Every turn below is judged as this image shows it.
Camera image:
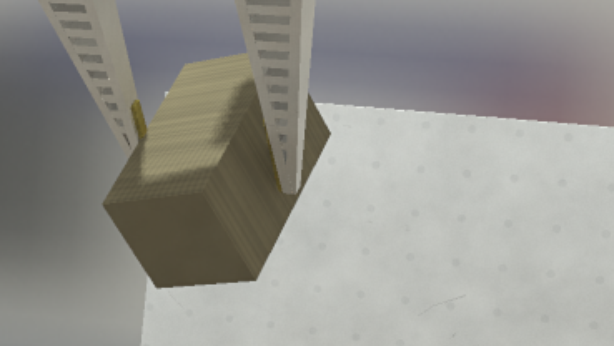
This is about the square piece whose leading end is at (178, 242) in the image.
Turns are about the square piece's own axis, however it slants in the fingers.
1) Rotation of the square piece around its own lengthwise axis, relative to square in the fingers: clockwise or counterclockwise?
Counterclockwise
